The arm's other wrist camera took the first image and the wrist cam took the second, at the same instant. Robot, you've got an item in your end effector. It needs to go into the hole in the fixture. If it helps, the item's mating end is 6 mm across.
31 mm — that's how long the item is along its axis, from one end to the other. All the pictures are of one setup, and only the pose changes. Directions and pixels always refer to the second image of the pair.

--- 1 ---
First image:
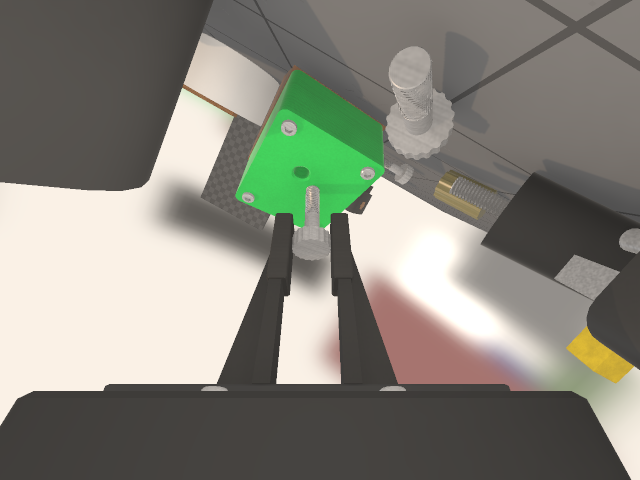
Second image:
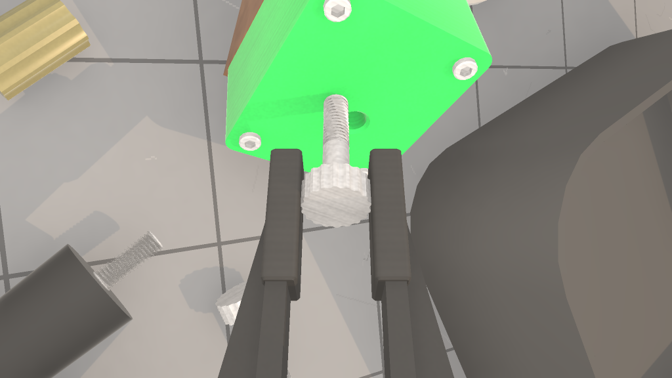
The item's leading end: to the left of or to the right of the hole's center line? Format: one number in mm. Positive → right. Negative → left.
-3.6
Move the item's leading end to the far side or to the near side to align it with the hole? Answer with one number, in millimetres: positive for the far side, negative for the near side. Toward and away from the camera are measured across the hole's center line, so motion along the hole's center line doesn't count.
8.5
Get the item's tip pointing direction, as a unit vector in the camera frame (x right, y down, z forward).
[0.00, -0.80, 0.61]

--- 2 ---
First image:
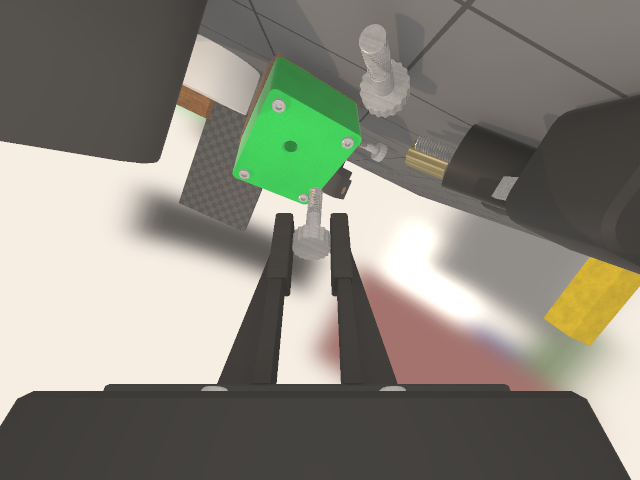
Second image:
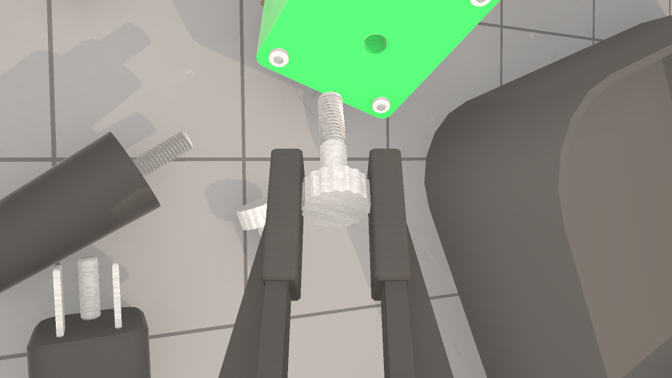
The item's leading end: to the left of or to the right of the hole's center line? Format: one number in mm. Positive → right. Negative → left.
-11.8
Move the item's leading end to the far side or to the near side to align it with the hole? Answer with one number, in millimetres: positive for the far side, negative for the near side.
4.3
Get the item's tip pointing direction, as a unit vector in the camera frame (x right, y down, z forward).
[-0.05, -0.83, 0.56]
